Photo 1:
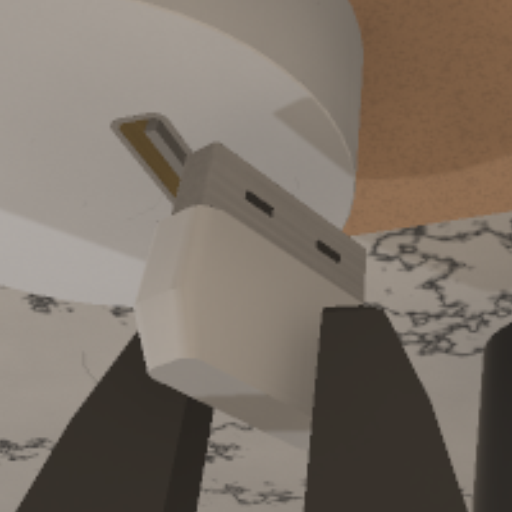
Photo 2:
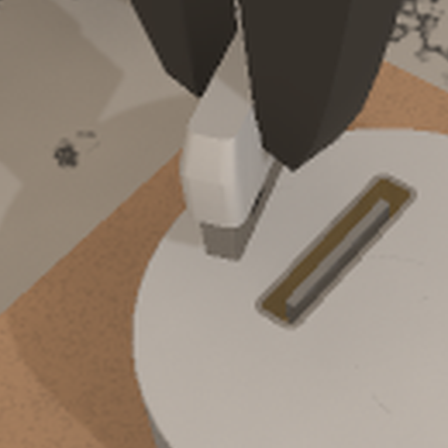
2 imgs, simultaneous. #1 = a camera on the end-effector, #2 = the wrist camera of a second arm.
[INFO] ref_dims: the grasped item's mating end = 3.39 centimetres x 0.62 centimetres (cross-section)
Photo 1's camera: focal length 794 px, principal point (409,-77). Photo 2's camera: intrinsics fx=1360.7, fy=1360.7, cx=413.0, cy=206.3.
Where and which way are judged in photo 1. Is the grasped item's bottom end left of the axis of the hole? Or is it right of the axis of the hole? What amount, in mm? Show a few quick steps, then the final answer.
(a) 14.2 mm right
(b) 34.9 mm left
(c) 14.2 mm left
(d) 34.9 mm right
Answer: Leading end at (282,205), hole at (189,187)
Gap along the axis ≈ 6.3 mm
Pushed straight in, it lands at (287,168)
Its miss has a component of 93.2 px right
Scale that way ≈ 6.55 px/mm
Offset = 93.2 / 6.55 = 14.2 mm
Final answer: a
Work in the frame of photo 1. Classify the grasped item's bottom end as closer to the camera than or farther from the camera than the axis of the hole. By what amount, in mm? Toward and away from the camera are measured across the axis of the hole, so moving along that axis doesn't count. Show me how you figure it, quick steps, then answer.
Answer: Photo 1: leading end at (282,205), hole at (189,187)
Photo 2: leading end at (257,183), hole at (338,248)
Let g be the gap along the axis, d the offset away from photo 1's camera, and s the offset to the right in photo 1
s ≈ 14.2 mm
In photo 1 it looks 0.2 mm out along the axis: 0.85 g + 0.53 d - 0.03 s = 0.2
In photo 2 it looks -13.2 mm across the axis (right is positive): 0.94 d - 0.34 s = -13.2
Solving: g = 6.3 mm, d = -8.9 mm
Final answer: Closer, 8.9 mm
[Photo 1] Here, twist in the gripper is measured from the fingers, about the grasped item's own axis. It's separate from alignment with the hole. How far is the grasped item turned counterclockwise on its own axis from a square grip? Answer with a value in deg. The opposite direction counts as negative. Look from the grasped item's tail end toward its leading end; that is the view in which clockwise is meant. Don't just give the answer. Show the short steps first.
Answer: Across its leading end, its midline runs from (200,147) to (352,255)
Square in the fingers, that would run from (255,133) to (305,265)
So it's rolled about 28° counterclockwise
Final answer: 28
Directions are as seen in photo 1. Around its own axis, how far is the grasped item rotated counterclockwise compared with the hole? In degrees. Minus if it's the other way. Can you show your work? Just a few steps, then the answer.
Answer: Across its leading end, its midline runs from (200,147) to (352,255)
Matched to the hole, that would run from (236,136) to (321,263)
So it's rolled about 19° counterclockwise
Final answer: 19
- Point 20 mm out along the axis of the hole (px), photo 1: (157,316)
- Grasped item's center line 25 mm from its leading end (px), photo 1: (256,389)
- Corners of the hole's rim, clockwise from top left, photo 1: (115,124), (158,116), (252,241), (214,247)
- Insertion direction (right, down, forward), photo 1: [0.00, -0.62, 0.79]
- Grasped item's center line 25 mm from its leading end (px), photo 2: (243,79)
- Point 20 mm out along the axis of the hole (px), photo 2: (333,171)
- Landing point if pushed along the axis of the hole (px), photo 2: (260,206)
